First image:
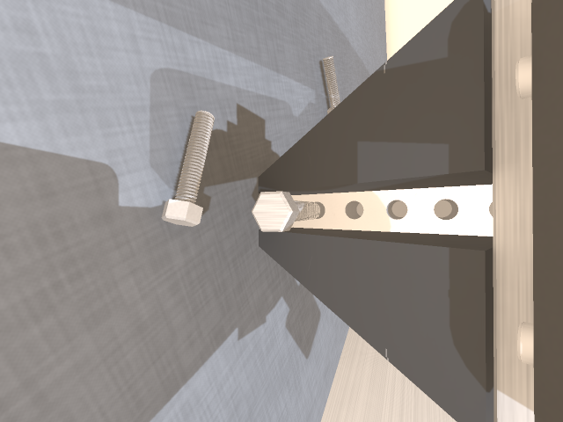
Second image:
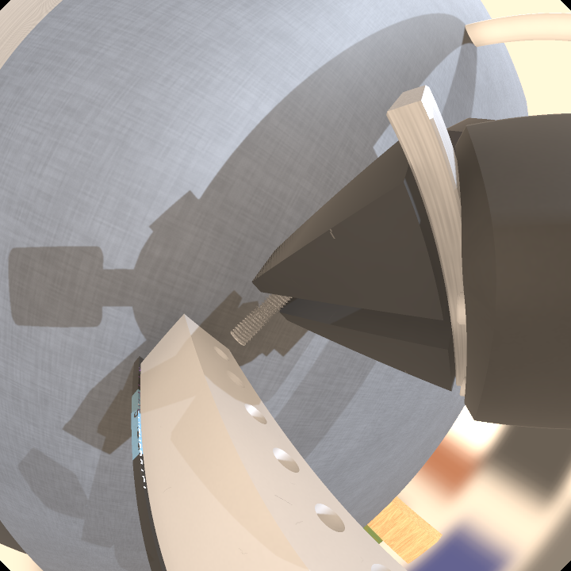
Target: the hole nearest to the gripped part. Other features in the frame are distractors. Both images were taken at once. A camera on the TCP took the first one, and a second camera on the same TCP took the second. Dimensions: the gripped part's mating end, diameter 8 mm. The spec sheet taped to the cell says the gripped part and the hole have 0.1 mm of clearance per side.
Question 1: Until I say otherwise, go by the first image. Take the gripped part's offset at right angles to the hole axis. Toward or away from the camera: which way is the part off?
Toward the camera

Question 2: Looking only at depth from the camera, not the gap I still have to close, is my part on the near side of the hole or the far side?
It's on the near side.

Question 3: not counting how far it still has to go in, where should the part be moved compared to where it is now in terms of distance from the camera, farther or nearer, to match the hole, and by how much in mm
farther, 1.0 mm

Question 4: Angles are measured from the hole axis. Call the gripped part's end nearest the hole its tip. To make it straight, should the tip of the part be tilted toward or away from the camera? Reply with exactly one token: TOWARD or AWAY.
TOWARD
